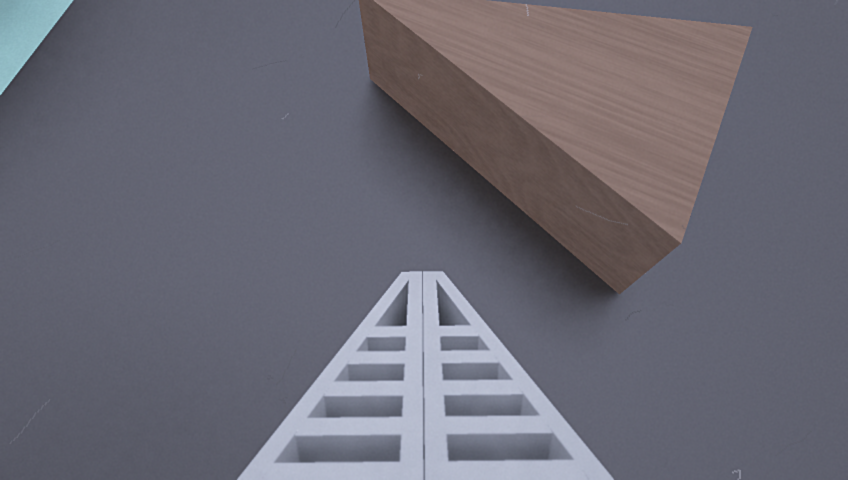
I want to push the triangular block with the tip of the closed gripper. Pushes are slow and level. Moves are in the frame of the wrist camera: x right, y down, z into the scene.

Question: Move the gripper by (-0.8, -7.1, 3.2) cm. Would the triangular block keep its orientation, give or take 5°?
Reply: No.

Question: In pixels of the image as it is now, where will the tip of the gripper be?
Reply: (393, 33)

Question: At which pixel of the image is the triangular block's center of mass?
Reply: (567, 118)
